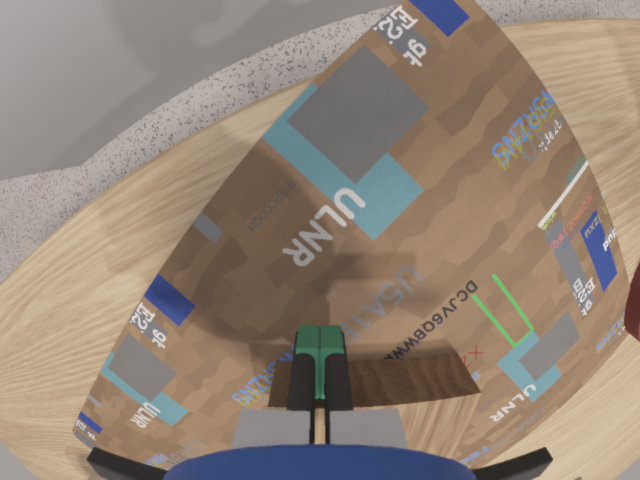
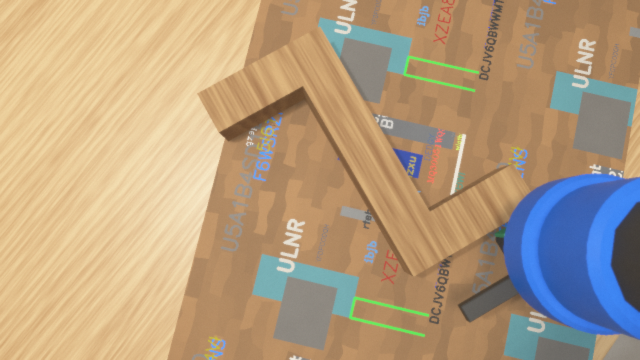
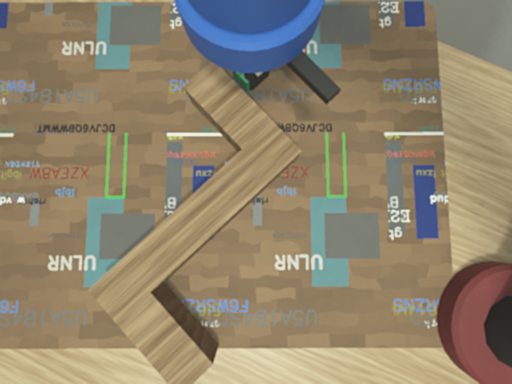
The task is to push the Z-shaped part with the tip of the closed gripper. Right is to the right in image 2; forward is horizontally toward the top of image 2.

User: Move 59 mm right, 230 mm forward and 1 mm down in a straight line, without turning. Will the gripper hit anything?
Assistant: Yes.
